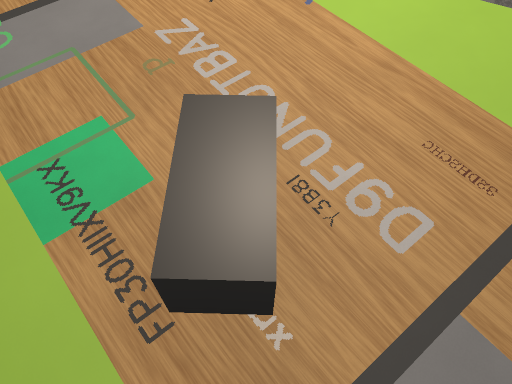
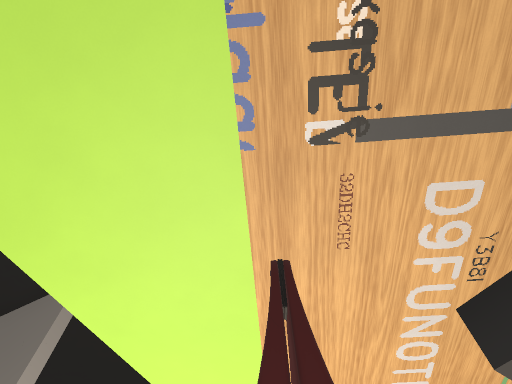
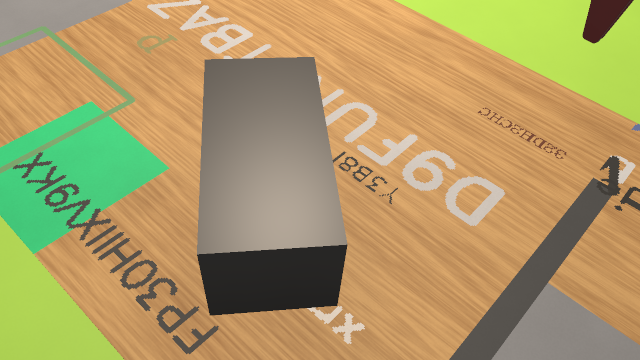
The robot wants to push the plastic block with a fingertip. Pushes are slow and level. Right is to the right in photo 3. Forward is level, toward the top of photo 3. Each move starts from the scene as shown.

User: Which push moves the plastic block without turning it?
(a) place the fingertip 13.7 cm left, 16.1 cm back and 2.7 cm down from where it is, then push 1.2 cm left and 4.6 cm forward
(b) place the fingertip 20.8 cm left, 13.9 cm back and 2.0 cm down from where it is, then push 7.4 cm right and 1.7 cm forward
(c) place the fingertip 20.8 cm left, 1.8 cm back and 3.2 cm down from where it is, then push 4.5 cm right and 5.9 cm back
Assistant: (a)

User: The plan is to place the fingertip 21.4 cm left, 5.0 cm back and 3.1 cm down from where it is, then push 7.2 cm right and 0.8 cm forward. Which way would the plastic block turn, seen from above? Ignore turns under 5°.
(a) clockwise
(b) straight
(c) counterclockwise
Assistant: a

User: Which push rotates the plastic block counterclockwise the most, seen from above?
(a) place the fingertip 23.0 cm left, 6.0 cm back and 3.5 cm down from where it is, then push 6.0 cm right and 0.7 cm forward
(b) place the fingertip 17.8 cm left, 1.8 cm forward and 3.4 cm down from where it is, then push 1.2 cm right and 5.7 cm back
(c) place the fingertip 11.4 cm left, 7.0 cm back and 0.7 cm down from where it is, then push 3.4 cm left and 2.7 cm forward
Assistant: (c)

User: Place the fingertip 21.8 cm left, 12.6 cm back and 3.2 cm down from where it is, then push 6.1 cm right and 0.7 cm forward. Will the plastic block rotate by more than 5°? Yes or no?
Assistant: Yes

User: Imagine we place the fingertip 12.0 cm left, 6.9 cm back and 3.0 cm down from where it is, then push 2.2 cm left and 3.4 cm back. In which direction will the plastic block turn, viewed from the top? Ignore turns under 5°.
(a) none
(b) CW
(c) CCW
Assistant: b

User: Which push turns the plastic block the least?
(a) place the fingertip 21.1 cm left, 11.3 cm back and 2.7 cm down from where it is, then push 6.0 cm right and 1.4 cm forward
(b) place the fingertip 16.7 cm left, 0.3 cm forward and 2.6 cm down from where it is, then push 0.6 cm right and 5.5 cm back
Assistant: (b)

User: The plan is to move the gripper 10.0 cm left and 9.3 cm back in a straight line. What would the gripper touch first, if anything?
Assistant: Nothing

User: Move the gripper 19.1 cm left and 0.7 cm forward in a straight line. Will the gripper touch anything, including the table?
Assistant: No
